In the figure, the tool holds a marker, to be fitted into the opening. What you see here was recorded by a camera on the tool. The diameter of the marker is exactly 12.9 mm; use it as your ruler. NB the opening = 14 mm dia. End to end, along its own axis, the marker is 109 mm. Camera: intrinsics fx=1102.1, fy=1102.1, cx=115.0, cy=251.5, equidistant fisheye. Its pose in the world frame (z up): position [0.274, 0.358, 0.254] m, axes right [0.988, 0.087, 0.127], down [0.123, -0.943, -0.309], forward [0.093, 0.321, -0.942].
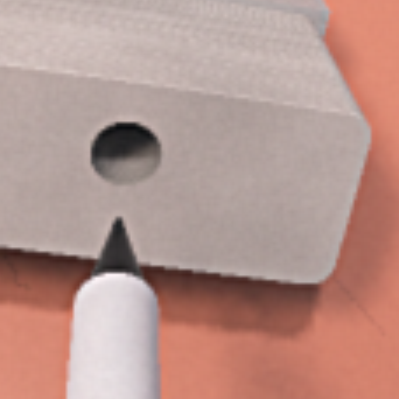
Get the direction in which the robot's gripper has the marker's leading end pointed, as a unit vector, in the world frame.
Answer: [0.03, 0.76, -0.65]
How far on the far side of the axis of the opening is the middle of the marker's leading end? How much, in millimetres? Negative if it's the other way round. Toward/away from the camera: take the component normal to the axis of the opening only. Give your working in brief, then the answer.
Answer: Leading end at [118, 220], opening at [126, 154]
Gap along the axis ≈ 25.4 mm
Pushed straight in, it lands at [116, 156]
Its miss has a component of 1.5 px away from the camera
Scale that way ≈ 4.62 px/mm
Offset = 1.5 / 4.62 = 0.3 mm
So: 0.3
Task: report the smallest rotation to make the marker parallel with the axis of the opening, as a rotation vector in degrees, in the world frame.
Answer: [0, 1, 1]
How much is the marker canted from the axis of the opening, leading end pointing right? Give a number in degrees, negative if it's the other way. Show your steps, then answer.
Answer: Leading end at [118, 220]
30 mm back along its center line: [115, 317]
If it were straight, that would be at [122, 318]
The difference has a component of 6.6 px left
At about 6.63 px/mm, that's 6.6 / 6.63 = 1.0 mm
Its tail end leans asin(1.0 / 30) = 2° that way, so its leading end points right
So: 2
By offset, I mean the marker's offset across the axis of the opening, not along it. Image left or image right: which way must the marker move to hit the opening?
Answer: Image right
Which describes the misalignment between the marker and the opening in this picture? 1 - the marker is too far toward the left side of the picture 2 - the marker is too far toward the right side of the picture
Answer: 1
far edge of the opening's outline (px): [127, 186]
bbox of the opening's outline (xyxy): [90, 121, 161, 186]
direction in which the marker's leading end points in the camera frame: [0.02, -0.51, 0.86]
